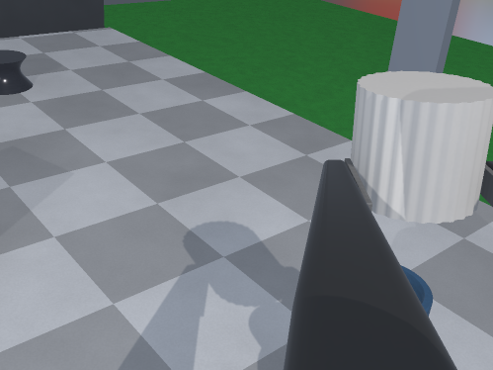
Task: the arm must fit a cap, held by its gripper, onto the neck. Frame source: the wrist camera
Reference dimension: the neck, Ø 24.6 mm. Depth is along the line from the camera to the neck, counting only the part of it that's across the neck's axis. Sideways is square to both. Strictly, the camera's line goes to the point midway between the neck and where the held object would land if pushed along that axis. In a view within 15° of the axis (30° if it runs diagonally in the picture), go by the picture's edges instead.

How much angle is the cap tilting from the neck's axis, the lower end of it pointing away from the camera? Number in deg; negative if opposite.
-3
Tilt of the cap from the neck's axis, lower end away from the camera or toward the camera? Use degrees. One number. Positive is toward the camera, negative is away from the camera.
3
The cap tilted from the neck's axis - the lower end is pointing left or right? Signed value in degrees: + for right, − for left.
5
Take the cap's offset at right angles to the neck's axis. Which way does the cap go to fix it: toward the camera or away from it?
Away from the camera, 0.9 mm.
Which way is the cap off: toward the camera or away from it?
Toward the camera, 0.9 mm.
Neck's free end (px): [386, 286]
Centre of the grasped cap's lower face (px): [411, 194]
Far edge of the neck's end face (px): [392, 262]
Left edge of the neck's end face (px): [343, 273]
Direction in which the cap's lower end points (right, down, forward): [-0.01, 0.93, 0.37]
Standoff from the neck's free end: 29.0 mm
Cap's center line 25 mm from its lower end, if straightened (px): [434, 98]
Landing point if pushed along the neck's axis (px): [388, 288]
